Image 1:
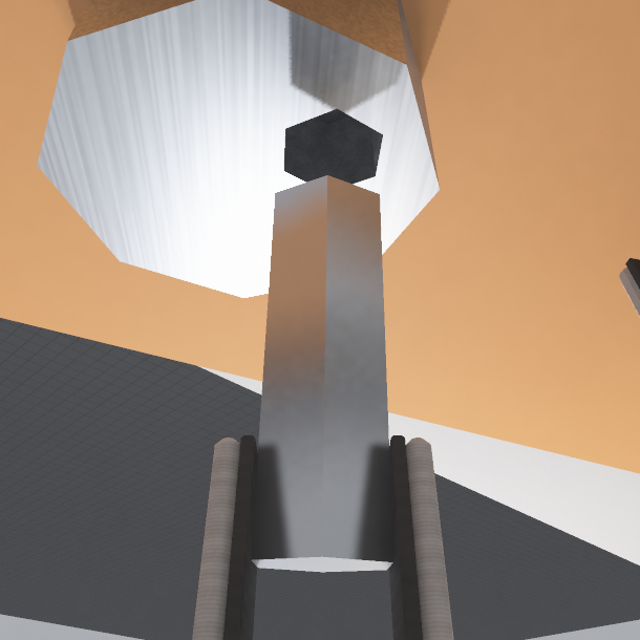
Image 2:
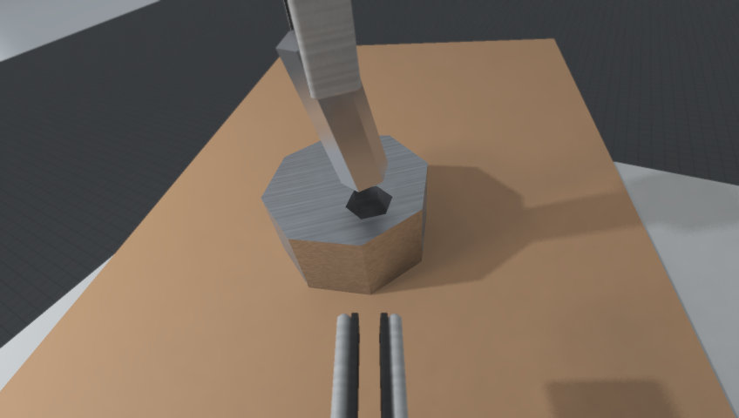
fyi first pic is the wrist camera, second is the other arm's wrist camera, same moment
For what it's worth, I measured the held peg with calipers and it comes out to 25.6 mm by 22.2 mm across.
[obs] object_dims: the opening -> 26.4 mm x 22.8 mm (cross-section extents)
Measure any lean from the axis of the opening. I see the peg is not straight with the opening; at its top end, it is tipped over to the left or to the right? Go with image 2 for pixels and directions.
It is tipped to the left.
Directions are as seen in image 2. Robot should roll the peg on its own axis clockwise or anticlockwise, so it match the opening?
clockwise
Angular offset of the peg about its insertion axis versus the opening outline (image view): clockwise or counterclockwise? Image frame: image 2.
counterclockwise
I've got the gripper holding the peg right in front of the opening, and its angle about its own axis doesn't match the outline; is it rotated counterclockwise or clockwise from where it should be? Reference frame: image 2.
It's rotated 4° counterclockwise from where it should be.
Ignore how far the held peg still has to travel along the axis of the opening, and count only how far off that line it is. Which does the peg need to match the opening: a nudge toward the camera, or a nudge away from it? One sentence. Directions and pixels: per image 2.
It needs a nudge toward the camera.
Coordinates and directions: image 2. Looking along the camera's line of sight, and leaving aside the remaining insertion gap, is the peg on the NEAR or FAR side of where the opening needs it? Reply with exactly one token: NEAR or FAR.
FAR
